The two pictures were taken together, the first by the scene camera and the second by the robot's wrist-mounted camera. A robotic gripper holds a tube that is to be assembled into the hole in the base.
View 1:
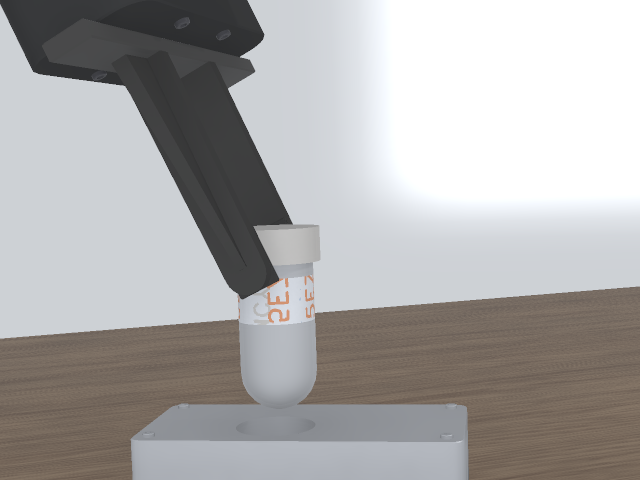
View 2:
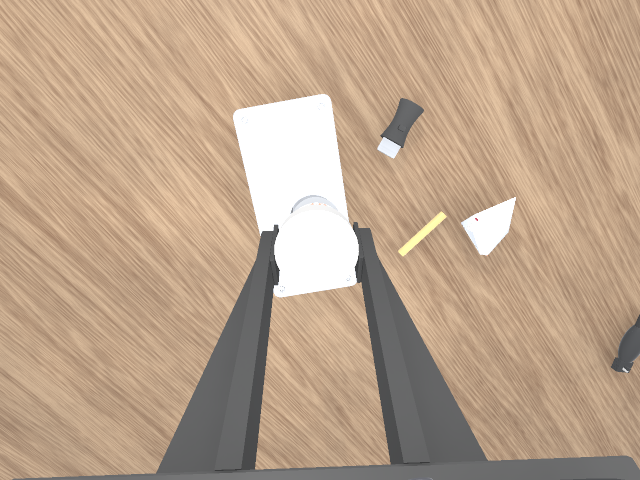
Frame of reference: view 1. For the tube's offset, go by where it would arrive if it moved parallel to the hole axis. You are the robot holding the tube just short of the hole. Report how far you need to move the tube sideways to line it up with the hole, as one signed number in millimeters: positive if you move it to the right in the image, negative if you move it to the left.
-1.8 mm

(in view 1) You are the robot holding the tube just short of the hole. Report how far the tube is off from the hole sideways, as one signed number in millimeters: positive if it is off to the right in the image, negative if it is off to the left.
+1.8 mm

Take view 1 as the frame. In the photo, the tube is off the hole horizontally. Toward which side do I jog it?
The left side

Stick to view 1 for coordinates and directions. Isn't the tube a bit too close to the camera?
Yes

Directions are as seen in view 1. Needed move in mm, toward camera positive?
-2.1 mm

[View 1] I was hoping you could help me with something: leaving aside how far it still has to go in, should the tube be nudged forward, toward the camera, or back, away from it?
back
